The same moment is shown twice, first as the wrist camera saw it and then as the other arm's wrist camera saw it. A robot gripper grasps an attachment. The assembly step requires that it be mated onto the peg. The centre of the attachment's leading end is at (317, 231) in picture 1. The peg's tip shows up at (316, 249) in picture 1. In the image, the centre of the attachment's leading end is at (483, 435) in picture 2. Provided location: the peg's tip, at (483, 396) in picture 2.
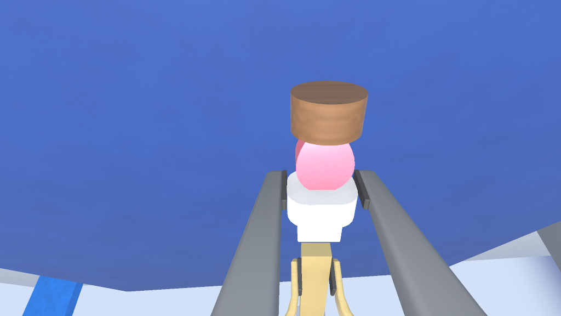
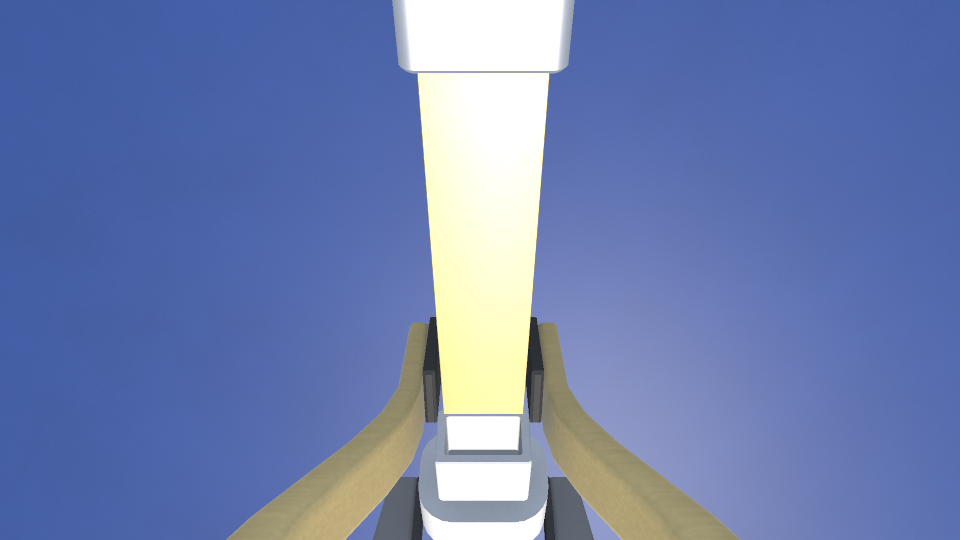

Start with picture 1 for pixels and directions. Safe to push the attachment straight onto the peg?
Yes. It's lined up and straight, so slide it straight on.
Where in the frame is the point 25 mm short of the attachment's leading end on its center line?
(320, 190)
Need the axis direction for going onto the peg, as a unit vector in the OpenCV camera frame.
[0.01, 0.83, 0.55]
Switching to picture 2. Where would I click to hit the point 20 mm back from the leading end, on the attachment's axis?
(483, 483)
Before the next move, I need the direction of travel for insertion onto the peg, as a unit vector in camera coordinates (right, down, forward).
[0.00, -0.73, -0.68]
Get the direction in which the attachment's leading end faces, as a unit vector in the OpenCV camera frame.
[0.00, -0.73, -0.68]
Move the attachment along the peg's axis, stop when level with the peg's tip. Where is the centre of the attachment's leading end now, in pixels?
(483, 396)
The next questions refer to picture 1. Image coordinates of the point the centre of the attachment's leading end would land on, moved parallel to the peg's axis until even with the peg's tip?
(316, 249)
